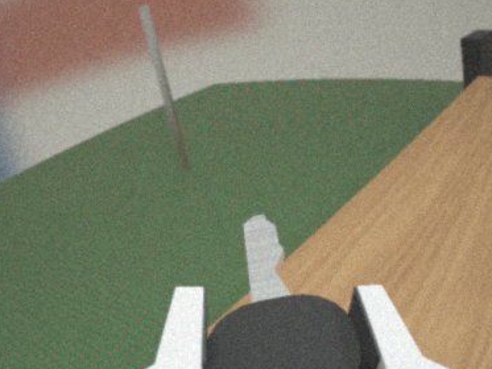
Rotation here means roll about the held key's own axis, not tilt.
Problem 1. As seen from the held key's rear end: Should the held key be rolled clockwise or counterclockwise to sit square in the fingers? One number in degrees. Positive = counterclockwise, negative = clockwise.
-13

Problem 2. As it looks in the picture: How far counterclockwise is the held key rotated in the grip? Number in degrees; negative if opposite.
13
